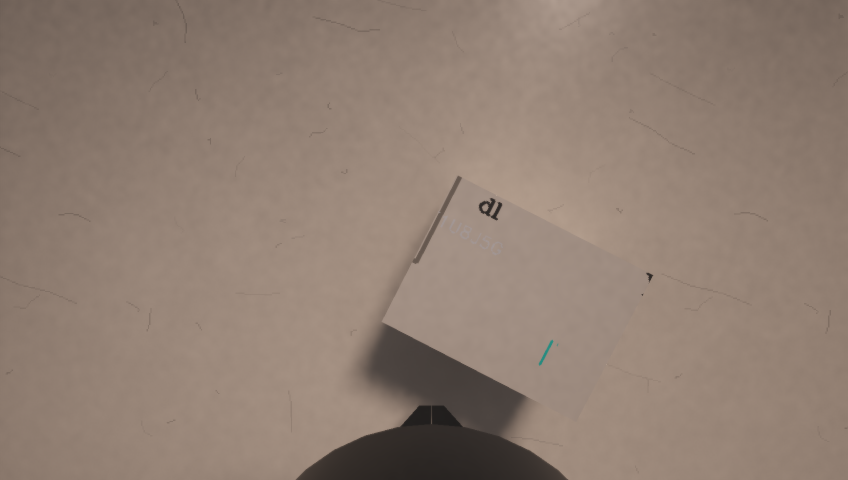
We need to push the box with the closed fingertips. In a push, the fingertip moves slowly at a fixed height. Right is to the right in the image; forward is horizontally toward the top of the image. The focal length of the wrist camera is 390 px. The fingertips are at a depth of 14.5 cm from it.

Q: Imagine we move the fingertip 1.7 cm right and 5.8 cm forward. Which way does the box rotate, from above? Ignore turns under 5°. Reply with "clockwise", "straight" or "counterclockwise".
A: clockwise

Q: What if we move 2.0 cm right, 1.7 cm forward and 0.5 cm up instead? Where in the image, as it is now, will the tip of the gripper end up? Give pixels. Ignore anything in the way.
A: (487, 374)

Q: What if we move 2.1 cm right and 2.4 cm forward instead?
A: (489, 350)

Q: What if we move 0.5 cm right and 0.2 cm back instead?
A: (445, 420)

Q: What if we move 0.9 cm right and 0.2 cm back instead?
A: (455, 421)
